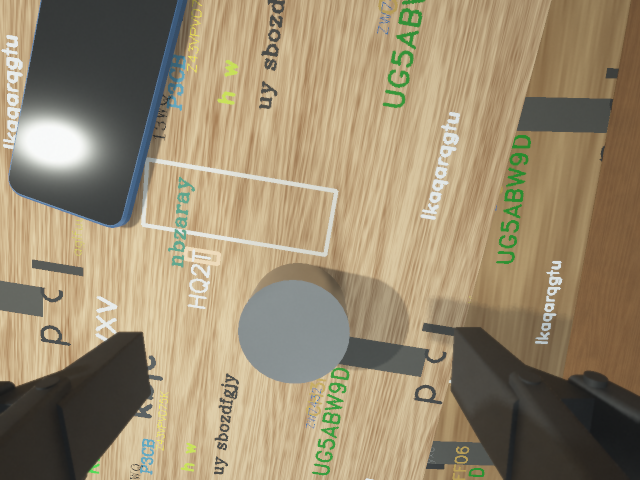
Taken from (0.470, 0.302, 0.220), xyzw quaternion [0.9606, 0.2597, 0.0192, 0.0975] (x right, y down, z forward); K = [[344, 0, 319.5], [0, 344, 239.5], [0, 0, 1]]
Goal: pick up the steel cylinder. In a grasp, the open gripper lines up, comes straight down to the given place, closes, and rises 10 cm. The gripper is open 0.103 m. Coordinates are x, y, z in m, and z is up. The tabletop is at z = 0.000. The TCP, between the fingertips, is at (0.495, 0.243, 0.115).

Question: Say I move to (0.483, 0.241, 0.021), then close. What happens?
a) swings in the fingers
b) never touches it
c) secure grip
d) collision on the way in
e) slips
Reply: e

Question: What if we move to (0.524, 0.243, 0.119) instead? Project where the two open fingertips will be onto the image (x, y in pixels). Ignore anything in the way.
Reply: (220, 410) and (529, 407)

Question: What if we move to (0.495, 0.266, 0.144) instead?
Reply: (124, 358) and (550, 352)
